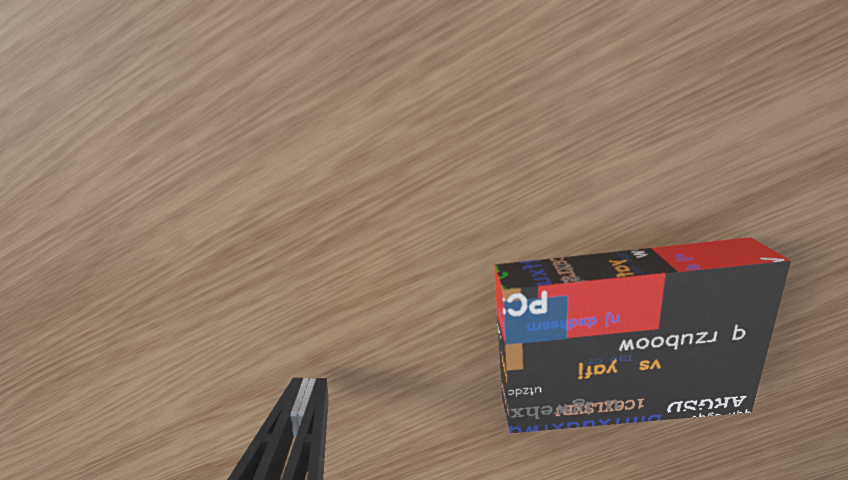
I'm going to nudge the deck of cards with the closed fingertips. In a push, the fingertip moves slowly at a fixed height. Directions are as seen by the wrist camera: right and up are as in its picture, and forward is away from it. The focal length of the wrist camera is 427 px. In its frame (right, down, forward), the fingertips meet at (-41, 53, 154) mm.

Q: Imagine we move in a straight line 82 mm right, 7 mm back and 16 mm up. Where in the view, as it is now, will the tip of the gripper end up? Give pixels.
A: (543, 350)

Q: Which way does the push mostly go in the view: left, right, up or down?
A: right

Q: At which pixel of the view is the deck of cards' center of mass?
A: (625, 339)

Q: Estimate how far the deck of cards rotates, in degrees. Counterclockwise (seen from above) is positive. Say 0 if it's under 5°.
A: 0
